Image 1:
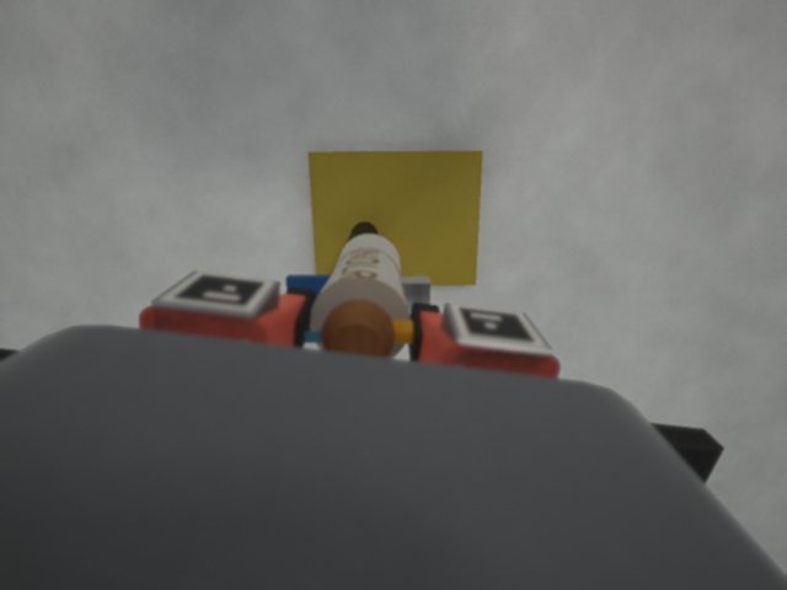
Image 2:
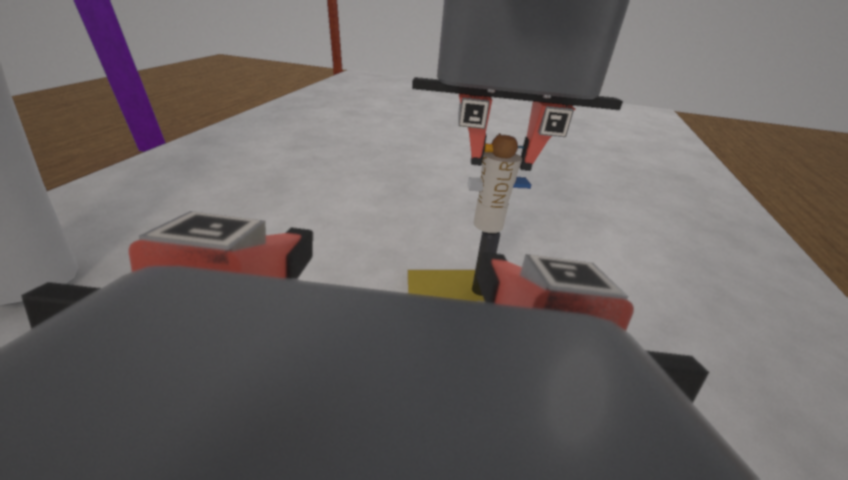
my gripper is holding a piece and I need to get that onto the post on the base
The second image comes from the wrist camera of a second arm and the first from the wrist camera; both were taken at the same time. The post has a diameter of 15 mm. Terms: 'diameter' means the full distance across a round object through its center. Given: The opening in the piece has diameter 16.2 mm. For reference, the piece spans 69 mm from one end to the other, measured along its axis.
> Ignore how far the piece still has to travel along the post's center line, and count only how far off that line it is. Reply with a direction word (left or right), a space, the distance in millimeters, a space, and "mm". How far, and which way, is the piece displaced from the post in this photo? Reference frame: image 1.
right 4 mm

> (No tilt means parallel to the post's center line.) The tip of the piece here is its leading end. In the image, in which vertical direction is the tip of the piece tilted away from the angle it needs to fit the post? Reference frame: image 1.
Up

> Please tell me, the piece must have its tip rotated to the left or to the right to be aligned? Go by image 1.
To the left.

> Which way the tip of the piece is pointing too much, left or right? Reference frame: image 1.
It points too much to the right.

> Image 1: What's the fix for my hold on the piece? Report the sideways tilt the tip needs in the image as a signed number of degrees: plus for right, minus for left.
-2°
